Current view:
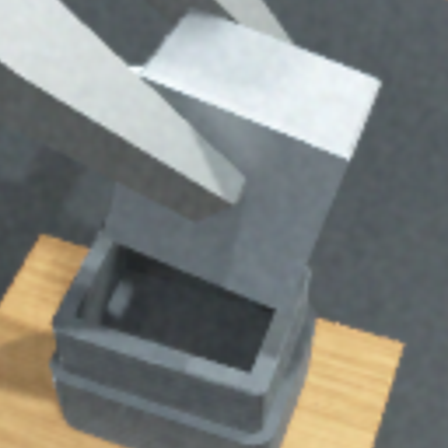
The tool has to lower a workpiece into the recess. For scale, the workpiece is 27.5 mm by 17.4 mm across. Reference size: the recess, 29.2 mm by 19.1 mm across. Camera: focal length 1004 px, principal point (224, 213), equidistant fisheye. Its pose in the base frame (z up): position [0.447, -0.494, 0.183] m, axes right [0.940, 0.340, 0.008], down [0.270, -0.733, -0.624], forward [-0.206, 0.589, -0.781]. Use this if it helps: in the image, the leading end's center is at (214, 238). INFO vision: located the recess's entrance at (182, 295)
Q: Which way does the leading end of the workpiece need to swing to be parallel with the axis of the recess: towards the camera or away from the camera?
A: Away
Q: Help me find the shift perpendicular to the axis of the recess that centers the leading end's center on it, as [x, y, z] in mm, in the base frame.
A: [-4.5, -2.1, 0.0]
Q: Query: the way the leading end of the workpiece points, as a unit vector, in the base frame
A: [-0.16, -0.16, -0.97]
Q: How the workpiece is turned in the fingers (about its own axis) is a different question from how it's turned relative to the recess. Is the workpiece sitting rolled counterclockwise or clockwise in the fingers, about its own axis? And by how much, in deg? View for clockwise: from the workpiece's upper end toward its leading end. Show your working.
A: Across its leading end, its midline runs from (132, 204) to (297, 272)
Square in the fingers, that would run from (132, 205) to (297, 272)
So it's rolled about 1° clockwise
Answer: Clockwise, 1 degree
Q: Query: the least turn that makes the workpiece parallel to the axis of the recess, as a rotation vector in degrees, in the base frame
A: [9, -9, 0]
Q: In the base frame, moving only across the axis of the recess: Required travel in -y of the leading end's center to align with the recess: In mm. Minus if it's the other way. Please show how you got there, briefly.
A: Move right ≈ -5.0 mm, along [0.93, 0.37, 0.00]
Move away from the camera ≈ -0.2 mm, along [-0.37, 0.93, 0.00]
y: -5.0 × 0.37 + -0.2 × 0.93 = -2.0 mm
Answer: +2.0
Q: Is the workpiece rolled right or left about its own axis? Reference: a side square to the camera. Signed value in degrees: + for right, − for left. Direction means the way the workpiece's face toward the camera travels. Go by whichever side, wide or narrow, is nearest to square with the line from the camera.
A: -7
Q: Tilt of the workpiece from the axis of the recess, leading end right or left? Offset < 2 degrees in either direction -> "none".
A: Left
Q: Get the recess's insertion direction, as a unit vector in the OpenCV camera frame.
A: [-0.01, 0.62, 0.78]
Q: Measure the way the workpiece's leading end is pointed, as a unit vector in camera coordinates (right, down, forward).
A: [-0.21, 0.68, 0.70]
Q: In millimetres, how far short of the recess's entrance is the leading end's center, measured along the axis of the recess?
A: 14.4 mm
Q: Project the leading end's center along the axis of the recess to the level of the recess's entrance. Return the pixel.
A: (214, 293)
